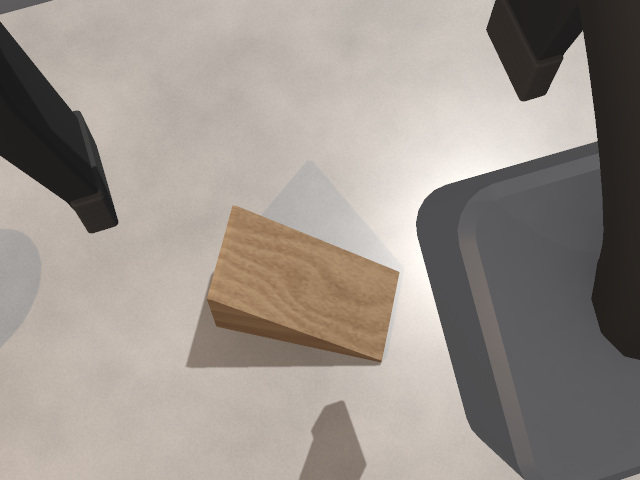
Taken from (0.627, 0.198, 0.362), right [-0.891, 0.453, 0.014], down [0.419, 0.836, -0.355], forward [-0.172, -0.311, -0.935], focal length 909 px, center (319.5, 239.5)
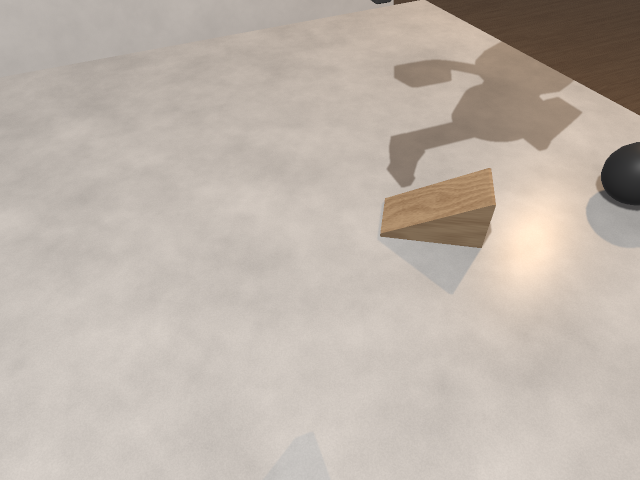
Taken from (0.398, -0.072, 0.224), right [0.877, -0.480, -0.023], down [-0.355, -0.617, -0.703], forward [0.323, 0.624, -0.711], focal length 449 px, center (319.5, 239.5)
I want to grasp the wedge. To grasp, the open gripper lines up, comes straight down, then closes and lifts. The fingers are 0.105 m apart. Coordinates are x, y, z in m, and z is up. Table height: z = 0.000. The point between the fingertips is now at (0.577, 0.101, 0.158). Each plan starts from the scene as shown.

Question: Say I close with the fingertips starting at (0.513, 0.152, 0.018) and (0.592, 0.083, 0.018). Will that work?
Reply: No

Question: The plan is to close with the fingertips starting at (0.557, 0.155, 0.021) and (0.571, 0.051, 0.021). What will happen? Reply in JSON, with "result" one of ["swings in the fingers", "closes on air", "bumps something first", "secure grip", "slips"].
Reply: {"result": "slips"}

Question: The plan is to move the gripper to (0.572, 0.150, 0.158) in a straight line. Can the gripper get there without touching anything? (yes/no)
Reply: yes
